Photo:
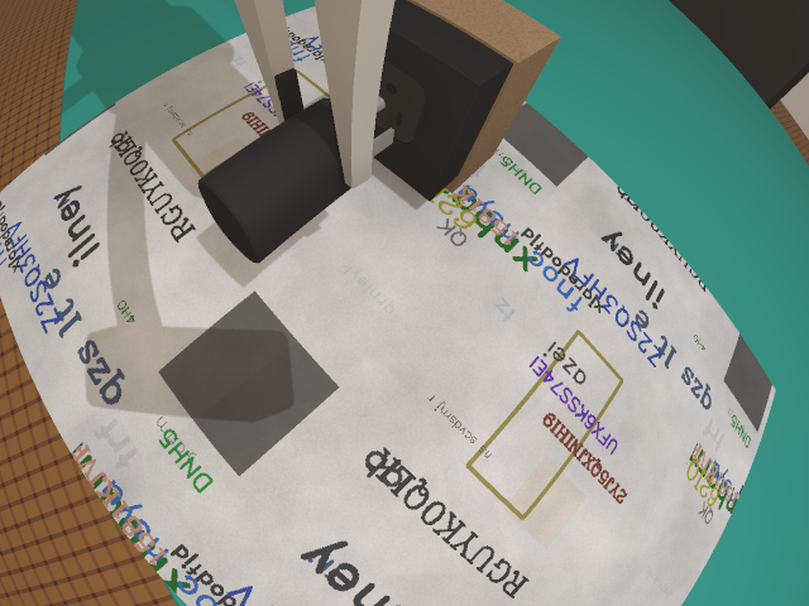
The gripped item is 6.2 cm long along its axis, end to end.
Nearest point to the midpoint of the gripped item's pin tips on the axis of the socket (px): [364, 115]
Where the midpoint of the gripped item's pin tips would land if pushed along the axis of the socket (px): [403, 99]
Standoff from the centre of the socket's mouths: 12.6 mm
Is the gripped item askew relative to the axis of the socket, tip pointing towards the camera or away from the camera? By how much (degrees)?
Towards, 1°
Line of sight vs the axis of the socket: 51°
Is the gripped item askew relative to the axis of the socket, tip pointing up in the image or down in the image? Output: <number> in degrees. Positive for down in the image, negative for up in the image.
+1
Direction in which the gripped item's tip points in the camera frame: [0.65, -0.66, 0.37]
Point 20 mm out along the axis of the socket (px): [349, 125]
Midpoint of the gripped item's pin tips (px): [379, 115]
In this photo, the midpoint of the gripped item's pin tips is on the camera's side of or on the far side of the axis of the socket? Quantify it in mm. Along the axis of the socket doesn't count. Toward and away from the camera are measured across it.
Camera's side, 7.5 mm
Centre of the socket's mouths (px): [388, 100]
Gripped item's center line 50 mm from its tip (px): [260, 197]
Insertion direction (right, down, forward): [0.64, -0.68, 0.37]
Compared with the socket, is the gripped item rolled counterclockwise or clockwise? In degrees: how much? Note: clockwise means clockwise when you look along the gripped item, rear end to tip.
Counterclockwise, 6°
